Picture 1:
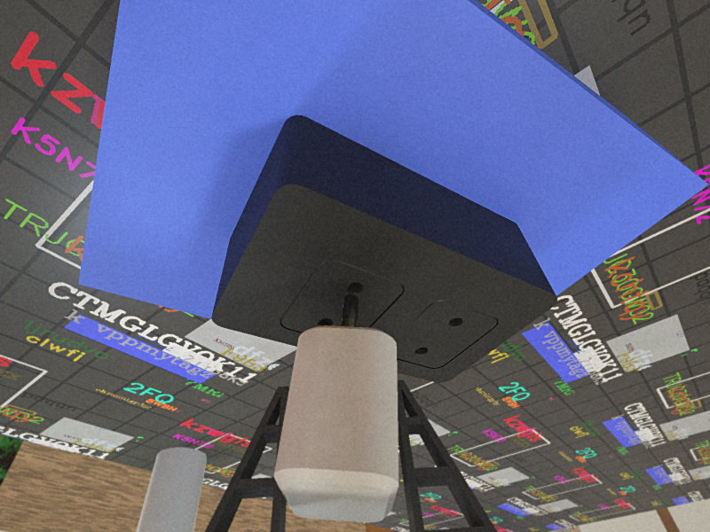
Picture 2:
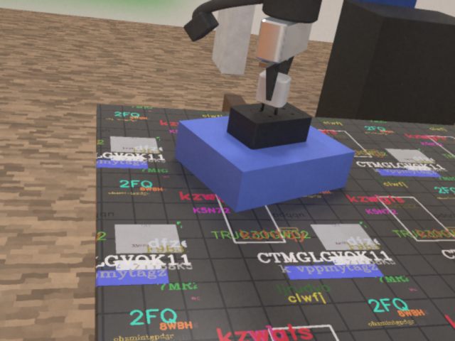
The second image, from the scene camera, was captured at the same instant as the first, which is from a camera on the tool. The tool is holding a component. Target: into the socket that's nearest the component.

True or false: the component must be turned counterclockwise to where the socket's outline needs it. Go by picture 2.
False
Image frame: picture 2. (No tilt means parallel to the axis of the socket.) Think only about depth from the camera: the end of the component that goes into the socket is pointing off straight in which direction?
Away from the camera
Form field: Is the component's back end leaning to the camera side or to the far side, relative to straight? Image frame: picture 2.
The back end leans 7° to the camera side.
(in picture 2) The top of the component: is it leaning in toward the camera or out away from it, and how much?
In toward the camera, 7 degrees
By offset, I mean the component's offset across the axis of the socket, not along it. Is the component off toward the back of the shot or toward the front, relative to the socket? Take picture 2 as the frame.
Toward the back
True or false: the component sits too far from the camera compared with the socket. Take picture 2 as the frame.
True
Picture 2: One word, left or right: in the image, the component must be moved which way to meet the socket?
left
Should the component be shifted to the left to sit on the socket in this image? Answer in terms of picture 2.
Yes
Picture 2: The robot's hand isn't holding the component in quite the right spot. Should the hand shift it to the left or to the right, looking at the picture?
It should shift it to the left.
